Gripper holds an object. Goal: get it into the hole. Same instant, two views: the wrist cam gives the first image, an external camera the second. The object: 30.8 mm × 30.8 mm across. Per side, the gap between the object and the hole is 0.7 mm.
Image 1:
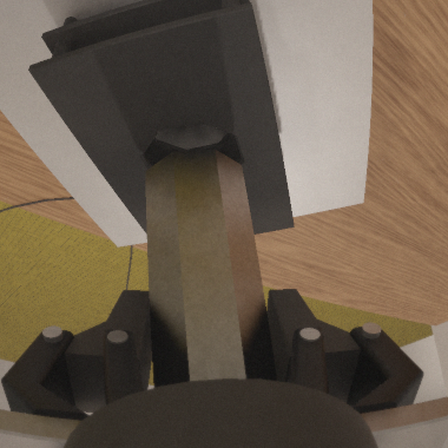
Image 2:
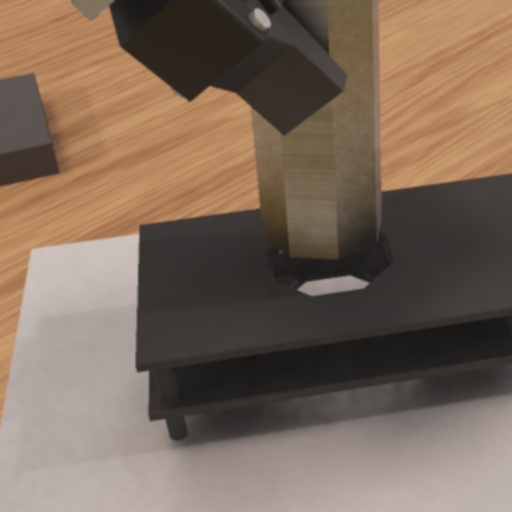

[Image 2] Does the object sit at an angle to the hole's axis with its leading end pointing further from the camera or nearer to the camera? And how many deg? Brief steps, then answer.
If it were straight, the object would be seen about 57° from end-on
It's seen about 59° from end-on
Its tail end leans 59 - 57 = 2° further from the camera, so its leading end points nearer to the camera
So: nearer, 2°

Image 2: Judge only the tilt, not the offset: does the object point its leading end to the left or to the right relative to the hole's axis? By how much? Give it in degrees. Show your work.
Leading end at [323, 227]
50 mm back along its center line: [313, 51]
If it were straight, that would be at [304, 55]
The difference has a component of 9.4 px to the right
At about 4.11 px/mm, that's 9.4 / 4.11 = 2.3 mm
Its tail end leans asin(2.3 / 50) = 3° that way, so its leading end points to the left
So: left, 3°
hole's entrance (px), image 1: [193, 159]
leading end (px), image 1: [193, 179]
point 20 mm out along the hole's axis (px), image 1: [195, 207]
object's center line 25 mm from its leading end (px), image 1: [200, 248]
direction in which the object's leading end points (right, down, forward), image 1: [-0.08, -0.80, 0.59]
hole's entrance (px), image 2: [329, 256]
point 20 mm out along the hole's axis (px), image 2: [323, 194]
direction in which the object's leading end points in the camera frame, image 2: [0.01, 0.82, 0.57]
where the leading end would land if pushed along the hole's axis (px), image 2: [326, 256]
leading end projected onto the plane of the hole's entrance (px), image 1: [192, 157]
